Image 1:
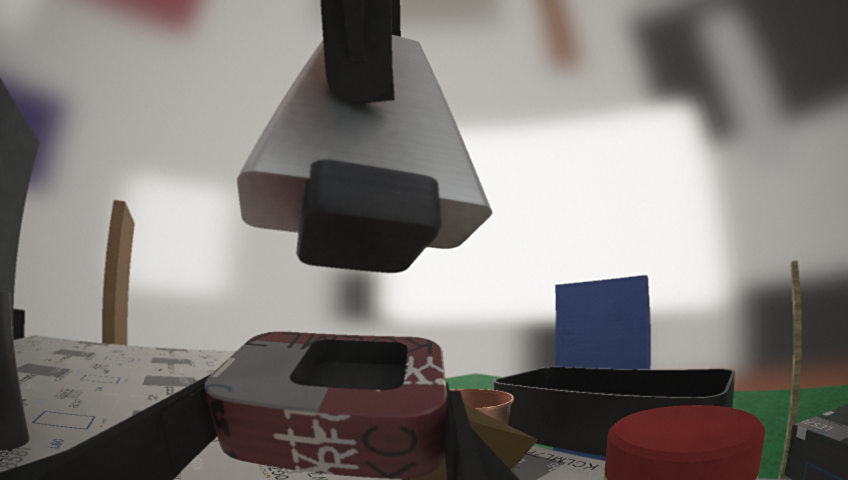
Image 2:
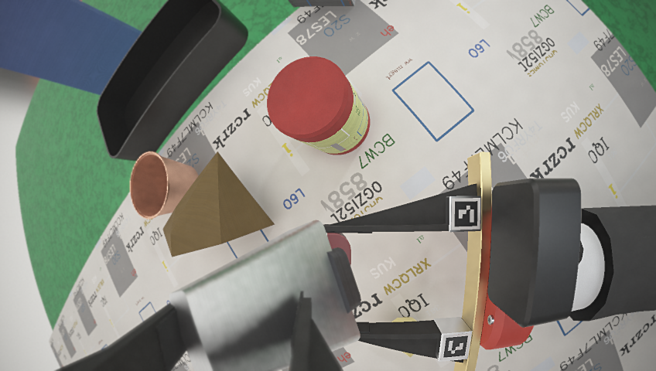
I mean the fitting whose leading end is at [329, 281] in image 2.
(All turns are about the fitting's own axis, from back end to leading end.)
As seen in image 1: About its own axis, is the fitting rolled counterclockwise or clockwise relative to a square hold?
clockwise
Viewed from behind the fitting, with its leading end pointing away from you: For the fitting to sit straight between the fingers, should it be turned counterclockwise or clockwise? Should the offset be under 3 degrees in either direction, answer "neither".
clockwise
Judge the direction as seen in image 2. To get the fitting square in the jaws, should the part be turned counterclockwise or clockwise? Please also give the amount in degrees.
22.4 degrees clockwise
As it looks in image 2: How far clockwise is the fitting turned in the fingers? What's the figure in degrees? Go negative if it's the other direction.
-22.4
